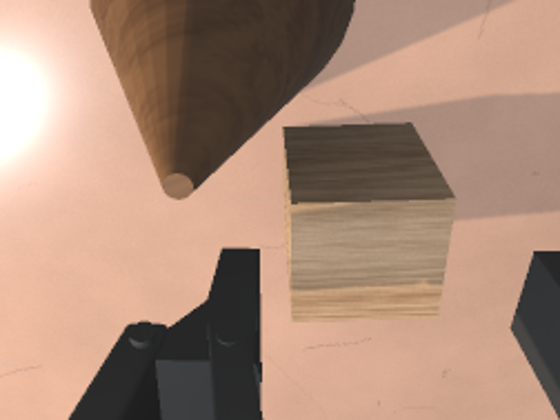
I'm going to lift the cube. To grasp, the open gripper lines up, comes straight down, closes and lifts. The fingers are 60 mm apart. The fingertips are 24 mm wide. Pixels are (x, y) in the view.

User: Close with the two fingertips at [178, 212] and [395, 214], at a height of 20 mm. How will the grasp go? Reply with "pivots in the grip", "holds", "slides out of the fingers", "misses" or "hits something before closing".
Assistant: hits something before closing
